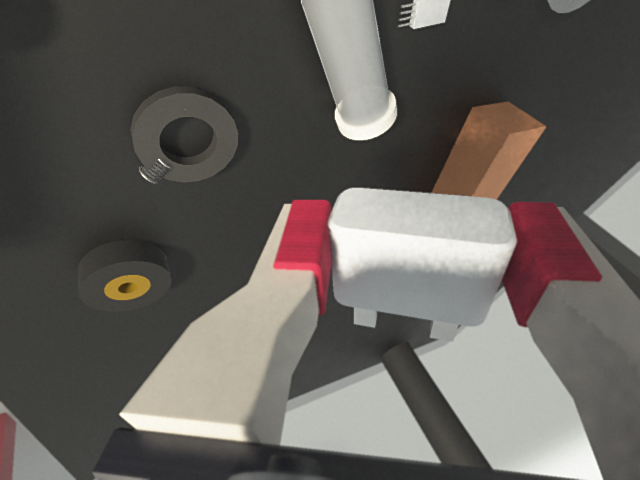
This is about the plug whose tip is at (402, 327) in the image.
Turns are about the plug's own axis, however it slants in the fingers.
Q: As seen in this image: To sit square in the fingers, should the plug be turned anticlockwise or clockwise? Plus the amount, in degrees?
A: 9° anticlockwise
